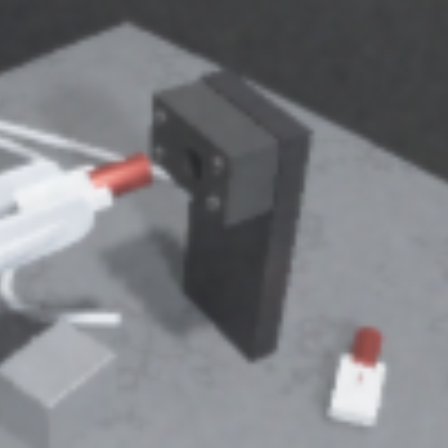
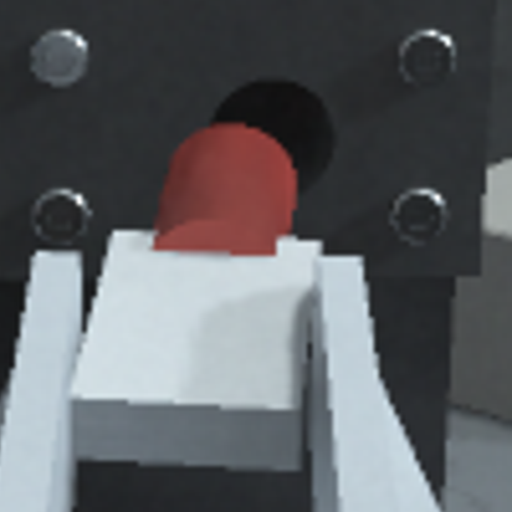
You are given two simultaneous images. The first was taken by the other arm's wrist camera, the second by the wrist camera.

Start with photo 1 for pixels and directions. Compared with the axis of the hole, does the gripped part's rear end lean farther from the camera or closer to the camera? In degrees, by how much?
farther, 12°
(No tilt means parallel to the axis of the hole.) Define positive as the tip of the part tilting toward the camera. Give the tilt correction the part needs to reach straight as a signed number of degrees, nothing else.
-12
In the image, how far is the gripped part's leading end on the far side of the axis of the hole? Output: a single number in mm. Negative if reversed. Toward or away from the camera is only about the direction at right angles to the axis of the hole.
3
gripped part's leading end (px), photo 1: (146, 168)
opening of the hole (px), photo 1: (192, 164)
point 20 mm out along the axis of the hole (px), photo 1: (134, 183)
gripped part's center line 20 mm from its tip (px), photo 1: (82, 191)
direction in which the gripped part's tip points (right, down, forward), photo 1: [0.91, -0.35, 0.21]
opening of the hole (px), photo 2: (271, 141)
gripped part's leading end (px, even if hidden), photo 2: (231, 181)
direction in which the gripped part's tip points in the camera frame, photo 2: [0.11, -0.50, 0.86]
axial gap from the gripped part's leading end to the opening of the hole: 13 mm
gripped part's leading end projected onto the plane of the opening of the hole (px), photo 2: (219, 137)
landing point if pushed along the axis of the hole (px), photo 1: (184, 156)
